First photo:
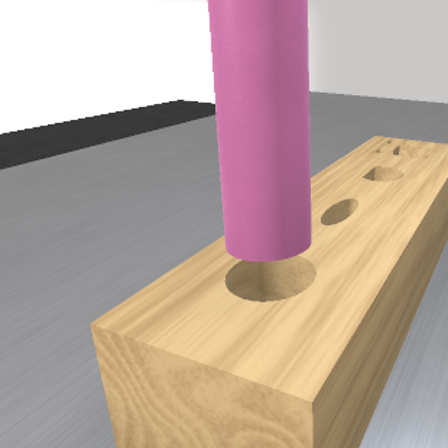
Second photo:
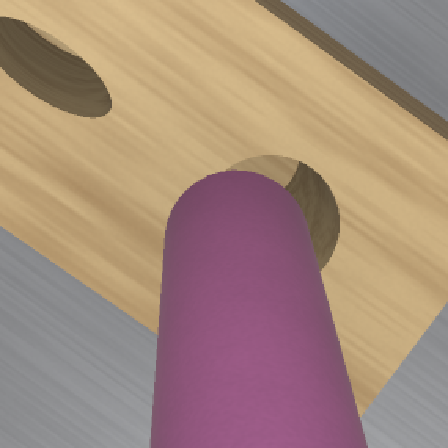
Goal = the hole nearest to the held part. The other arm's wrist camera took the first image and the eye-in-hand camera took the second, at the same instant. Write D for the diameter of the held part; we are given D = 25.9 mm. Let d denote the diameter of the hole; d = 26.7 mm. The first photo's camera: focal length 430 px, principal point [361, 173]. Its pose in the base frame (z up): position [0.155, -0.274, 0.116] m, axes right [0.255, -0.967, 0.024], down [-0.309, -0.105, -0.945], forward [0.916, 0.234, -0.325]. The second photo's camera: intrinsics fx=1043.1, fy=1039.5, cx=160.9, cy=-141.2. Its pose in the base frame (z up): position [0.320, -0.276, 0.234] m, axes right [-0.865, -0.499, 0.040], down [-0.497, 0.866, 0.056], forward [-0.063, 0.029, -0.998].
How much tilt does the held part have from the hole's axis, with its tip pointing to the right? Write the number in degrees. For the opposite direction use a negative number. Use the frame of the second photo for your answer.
+4
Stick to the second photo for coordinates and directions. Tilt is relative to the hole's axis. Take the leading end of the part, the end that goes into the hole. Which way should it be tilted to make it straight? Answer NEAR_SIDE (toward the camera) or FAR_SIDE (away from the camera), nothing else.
NEAR_SIDE
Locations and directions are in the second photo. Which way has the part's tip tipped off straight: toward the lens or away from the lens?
Away from the lens, by 2°.
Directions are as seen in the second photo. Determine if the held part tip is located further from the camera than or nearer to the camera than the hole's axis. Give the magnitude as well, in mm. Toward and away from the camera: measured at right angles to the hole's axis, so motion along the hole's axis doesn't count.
Nearer, 2.1 mm
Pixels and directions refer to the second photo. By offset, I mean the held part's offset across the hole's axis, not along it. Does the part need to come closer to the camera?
No.
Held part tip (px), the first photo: [269, 242]
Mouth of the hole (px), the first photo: [271, 274]
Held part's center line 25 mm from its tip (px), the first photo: [265, 163]
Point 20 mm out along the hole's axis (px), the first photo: [268, 213]
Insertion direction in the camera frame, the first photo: [-0.02, 0.95, 0.33]
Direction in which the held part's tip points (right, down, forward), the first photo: [-0.01, 0.97, 0.26]
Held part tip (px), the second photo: [236, 241]
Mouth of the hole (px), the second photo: [268, 225]
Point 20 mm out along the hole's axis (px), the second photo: [285, 273]
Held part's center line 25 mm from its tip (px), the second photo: [243, 307]
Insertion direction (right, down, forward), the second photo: [-0.04, -0.06, 1.00]
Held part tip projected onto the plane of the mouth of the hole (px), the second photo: [232, 224]
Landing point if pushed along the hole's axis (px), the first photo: [270, 263]
